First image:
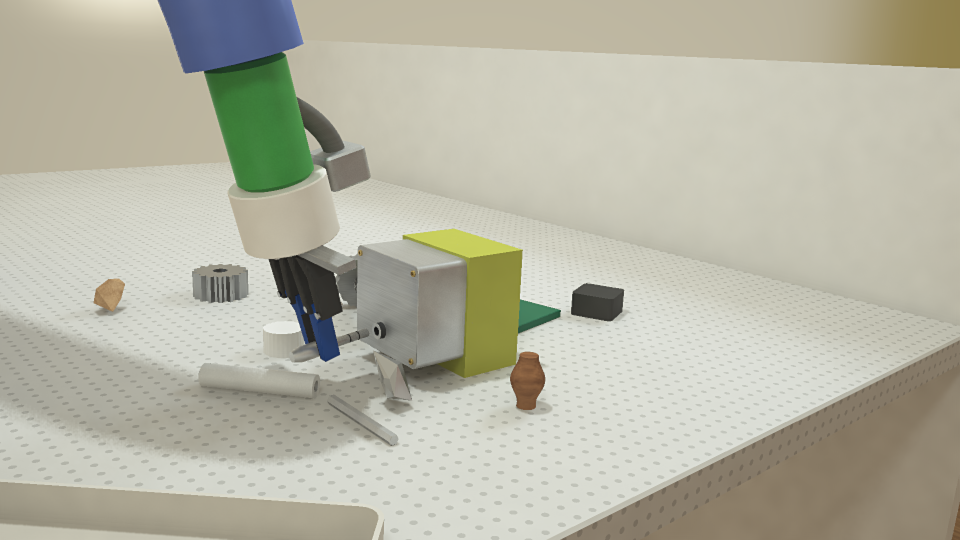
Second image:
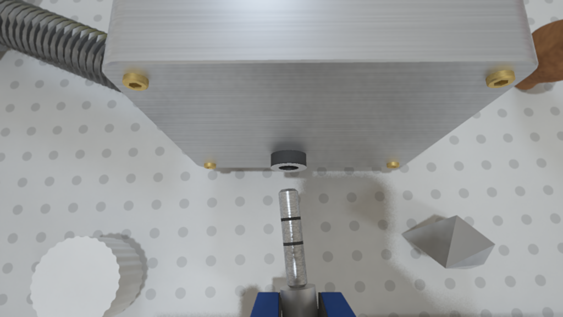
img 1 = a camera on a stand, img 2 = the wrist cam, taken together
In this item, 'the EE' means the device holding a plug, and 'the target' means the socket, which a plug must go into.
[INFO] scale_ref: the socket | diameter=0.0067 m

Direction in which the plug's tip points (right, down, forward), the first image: [0.71, -0.22, 0.67]
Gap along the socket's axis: 7.3 mm
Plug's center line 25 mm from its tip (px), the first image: (338, 341)
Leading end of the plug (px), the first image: (367, 332)
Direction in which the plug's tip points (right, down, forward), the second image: [-0.09, -0.98, 0.19]
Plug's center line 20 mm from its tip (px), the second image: (294, 253)
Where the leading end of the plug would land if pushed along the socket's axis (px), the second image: (287, 167)
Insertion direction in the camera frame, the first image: [0.77, -0.13, 0.62]
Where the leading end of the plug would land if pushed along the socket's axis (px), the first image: (376, 330)
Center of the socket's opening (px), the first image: (376, 331)
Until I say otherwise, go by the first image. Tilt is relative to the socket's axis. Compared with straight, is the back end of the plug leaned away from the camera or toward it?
Toward the camera
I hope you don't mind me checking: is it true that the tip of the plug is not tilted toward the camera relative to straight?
Yes
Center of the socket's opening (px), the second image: (288, 167)
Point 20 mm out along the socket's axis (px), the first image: (352, 336)
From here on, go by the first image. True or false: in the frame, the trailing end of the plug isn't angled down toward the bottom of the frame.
False
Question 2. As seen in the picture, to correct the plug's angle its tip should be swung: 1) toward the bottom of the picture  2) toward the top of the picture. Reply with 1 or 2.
1
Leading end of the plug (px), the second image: (287, 189)
